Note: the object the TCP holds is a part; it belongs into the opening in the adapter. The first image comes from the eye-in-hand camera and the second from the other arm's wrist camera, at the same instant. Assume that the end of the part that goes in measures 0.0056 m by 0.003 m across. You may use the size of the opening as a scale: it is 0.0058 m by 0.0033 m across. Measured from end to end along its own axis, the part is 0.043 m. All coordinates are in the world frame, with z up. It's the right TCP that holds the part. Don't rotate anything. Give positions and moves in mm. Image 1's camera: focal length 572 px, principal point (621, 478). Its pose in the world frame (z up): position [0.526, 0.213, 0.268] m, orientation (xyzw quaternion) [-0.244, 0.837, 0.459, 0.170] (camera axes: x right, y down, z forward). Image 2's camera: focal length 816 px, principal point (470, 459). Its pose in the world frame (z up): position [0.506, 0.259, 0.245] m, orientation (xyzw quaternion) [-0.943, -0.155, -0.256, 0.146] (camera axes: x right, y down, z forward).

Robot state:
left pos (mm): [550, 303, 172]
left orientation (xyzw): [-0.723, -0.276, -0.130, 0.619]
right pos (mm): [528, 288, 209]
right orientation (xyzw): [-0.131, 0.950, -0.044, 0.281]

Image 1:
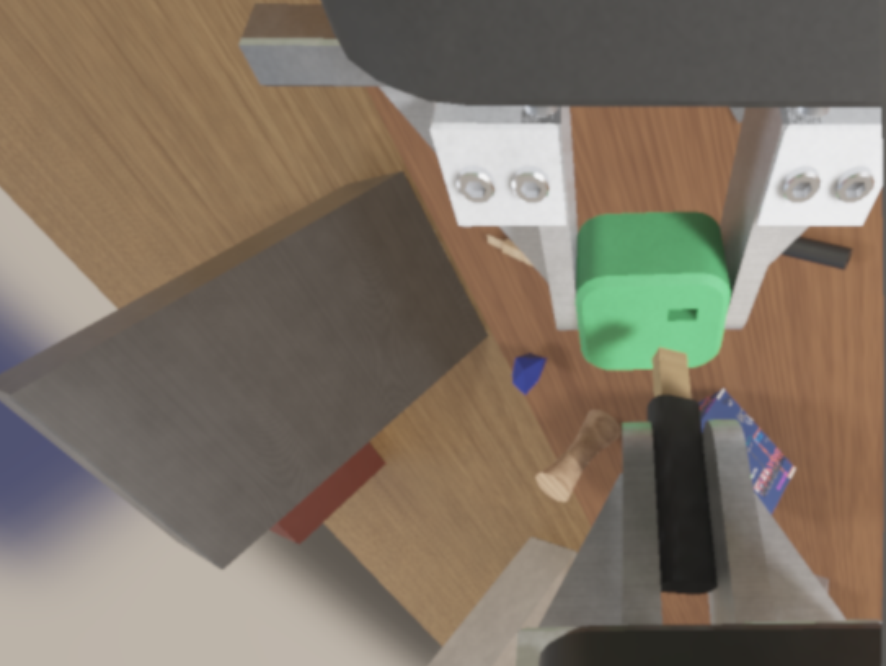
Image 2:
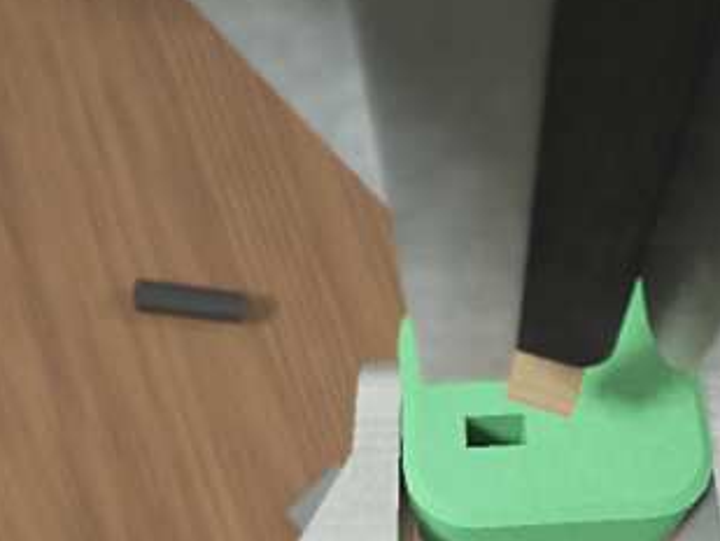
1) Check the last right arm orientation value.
[-0.131, 0.950, -0.044, 0.281]

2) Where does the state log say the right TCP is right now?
[528, 288, 209]
